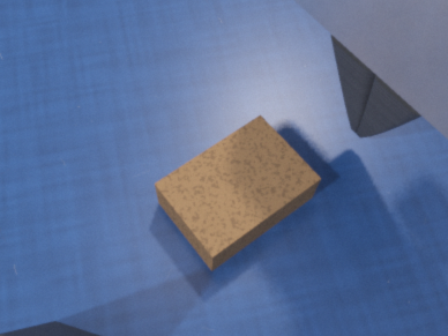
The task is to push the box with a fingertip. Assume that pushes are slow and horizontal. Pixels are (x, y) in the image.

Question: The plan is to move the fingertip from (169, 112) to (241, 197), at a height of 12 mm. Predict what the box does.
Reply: It slides along with almost no turn.
